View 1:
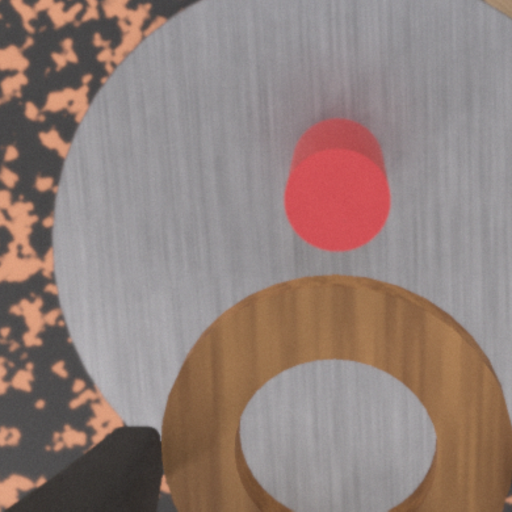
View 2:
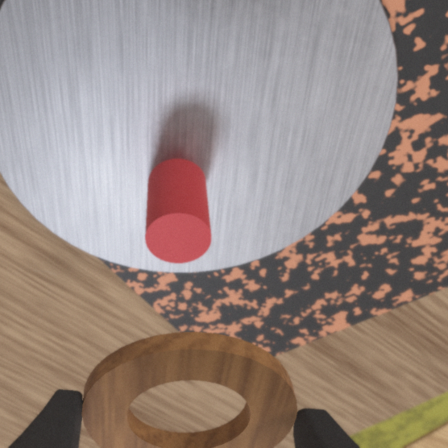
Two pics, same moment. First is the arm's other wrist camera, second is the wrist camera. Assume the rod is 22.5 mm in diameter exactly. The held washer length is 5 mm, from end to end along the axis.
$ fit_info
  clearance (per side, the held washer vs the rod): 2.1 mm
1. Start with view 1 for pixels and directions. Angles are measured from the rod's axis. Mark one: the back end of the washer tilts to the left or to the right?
left

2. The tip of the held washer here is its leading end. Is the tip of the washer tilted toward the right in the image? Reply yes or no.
yes

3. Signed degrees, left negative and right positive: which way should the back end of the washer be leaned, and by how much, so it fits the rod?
+2.6°

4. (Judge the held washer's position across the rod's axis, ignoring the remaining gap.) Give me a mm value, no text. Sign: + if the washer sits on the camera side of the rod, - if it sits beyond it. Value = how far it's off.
-12.6

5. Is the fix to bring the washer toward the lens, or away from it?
Toward the lens, 12.6 mm.
